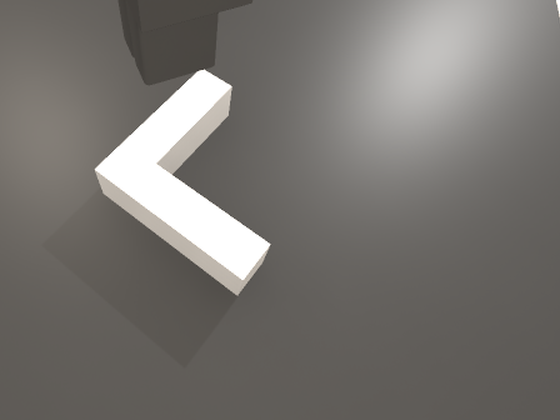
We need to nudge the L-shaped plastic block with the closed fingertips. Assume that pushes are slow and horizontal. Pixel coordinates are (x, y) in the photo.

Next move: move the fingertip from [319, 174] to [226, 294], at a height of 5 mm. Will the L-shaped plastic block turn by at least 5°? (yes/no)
yes

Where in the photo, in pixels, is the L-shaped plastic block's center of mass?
[179, 177]

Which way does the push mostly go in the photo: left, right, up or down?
down
